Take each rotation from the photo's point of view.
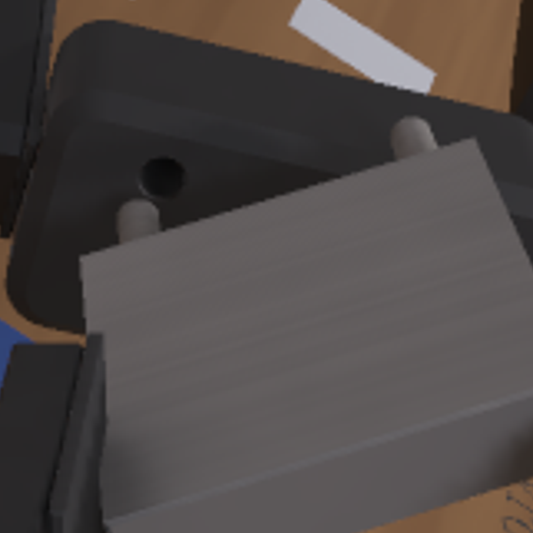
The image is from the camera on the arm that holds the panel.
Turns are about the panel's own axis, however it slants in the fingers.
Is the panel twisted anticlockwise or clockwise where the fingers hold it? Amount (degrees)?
14° anticlockwise
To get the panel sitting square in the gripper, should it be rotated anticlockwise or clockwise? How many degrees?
14° clockwise
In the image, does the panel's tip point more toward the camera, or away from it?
away
